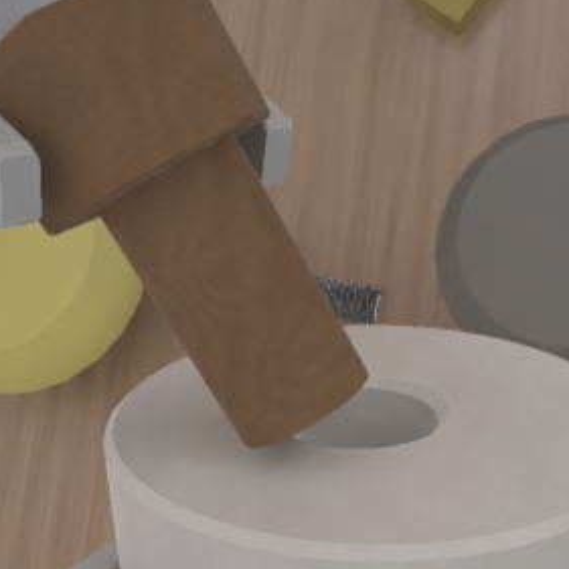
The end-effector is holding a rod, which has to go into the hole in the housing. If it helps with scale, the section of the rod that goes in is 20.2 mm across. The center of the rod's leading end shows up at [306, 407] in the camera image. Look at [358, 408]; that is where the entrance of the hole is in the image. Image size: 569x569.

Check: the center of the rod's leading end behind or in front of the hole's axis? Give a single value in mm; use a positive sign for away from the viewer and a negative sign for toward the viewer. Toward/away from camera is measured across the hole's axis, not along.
-11.9

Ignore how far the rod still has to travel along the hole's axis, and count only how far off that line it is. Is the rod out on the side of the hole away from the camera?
No

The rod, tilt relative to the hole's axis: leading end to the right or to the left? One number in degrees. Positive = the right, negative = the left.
29

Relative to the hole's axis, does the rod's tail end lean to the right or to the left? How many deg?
Left, 29°

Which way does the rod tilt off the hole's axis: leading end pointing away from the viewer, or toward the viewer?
Toward

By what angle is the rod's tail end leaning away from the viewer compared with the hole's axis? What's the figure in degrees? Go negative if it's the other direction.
7

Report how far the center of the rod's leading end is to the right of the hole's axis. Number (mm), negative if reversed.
-7.8
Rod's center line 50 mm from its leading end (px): [104, 71]
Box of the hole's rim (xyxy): [278, 379, 438, 443]
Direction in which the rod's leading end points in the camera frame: [0.48, 0.83, 0.30]
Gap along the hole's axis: 5.6 mm
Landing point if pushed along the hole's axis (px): [307, 442]
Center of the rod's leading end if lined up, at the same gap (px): [358, 375]
